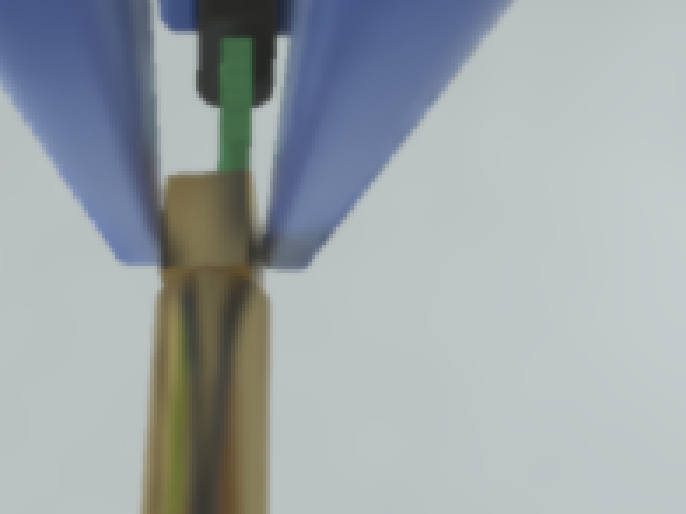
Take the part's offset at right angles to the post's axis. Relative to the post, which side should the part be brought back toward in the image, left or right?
Right
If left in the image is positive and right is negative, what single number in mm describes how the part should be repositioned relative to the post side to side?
-2 mm
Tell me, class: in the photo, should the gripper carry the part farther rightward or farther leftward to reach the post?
It should carry it farther rightward.
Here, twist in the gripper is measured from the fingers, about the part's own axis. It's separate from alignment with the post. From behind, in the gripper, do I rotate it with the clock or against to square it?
with
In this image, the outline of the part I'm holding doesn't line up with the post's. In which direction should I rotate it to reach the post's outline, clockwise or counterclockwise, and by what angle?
Clockwise, 9°.
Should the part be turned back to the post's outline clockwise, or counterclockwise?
clockwise
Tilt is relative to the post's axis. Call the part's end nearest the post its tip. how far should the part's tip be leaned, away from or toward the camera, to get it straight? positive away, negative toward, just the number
+9°
